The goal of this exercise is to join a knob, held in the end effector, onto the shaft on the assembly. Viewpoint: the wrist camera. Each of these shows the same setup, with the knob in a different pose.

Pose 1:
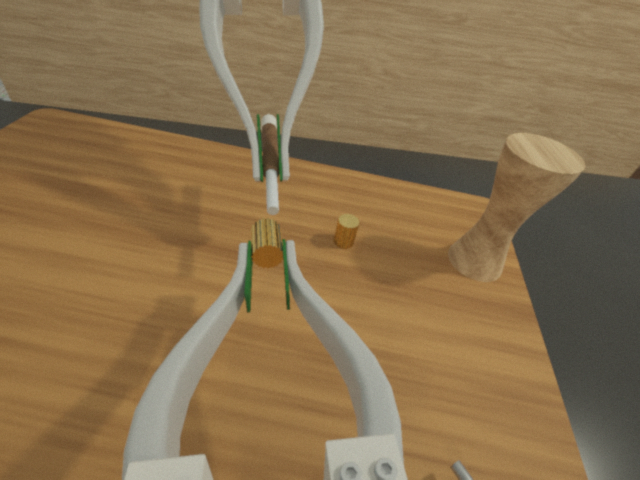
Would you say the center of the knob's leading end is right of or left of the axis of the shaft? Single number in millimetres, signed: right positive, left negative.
-4
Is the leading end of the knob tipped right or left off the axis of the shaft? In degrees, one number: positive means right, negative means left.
-1
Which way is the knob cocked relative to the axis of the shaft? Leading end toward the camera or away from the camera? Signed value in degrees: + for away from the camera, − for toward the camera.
9

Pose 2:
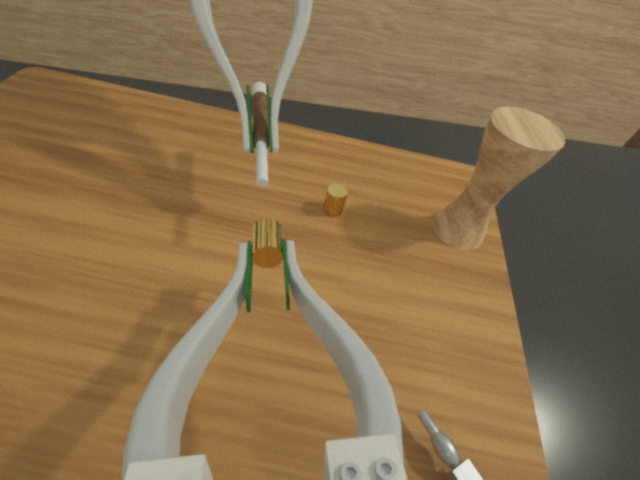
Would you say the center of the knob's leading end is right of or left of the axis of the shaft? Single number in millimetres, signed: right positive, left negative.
2
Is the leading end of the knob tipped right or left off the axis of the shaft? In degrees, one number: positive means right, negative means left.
1
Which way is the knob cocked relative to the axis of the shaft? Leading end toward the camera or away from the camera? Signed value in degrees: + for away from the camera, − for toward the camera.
14

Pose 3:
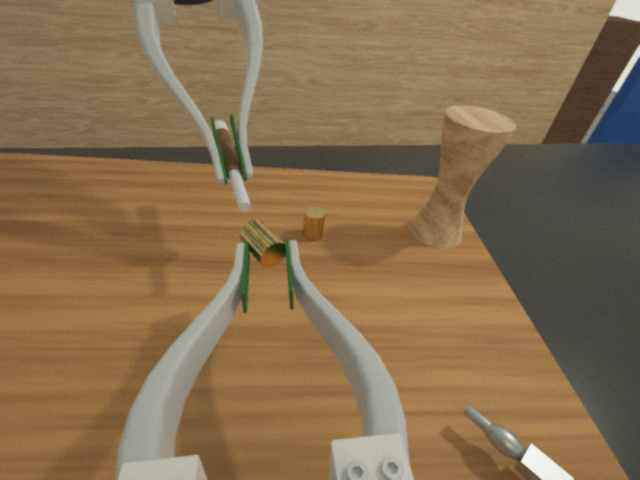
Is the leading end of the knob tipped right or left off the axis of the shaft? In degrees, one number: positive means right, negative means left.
-18
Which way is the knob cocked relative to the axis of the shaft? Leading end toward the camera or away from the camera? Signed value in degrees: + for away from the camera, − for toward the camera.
2

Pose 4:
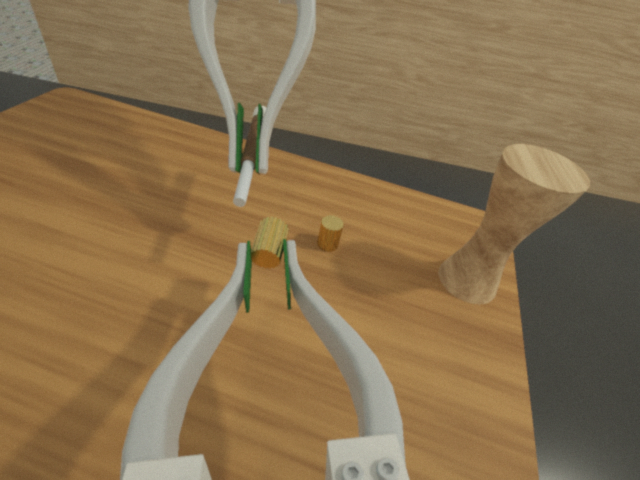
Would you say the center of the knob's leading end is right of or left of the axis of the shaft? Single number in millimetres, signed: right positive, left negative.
19
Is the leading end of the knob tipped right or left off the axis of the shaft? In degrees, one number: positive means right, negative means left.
6
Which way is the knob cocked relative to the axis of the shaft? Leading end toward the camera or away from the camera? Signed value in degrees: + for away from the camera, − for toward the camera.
-3

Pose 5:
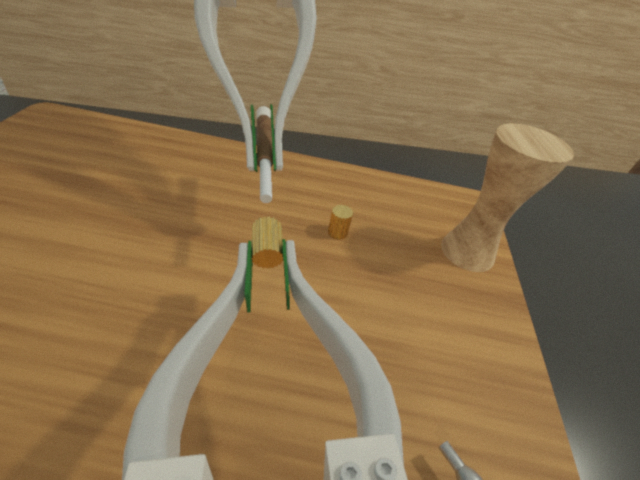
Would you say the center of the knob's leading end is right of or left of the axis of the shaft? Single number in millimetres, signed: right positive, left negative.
0
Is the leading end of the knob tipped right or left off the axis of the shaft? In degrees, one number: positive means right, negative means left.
0
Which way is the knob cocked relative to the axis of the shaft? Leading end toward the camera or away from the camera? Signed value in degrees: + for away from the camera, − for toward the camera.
0

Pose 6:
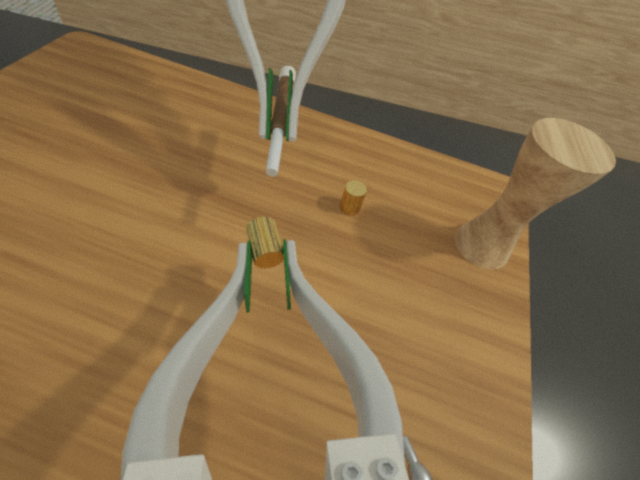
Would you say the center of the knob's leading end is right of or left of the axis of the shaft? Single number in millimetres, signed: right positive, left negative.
-1
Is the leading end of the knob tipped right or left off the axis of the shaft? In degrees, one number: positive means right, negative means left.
-19
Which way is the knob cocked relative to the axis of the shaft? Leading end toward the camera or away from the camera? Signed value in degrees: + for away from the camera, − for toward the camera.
5

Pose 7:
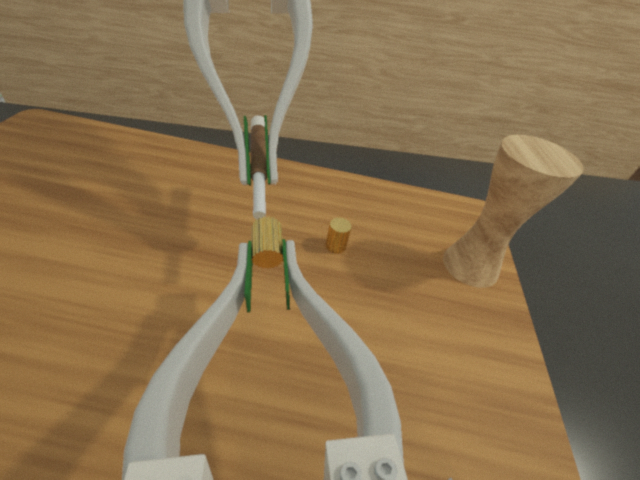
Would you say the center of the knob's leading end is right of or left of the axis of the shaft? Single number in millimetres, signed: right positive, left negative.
3
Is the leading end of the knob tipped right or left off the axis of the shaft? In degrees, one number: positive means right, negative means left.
0
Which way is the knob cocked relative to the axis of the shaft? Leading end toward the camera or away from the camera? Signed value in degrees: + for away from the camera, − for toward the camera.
-2

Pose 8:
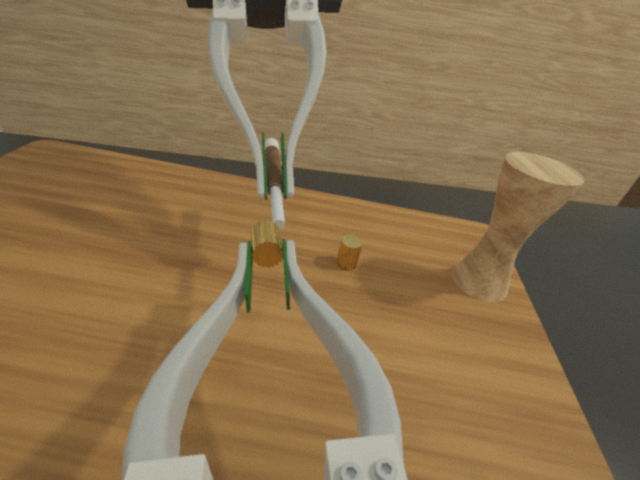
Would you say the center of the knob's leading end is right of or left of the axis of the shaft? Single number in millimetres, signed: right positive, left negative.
-7
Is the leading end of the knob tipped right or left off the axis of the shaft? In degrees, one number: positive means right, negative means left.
-2
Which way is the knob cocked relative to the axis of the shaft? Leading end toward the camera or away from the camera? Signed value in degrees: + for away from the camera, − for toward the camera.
10
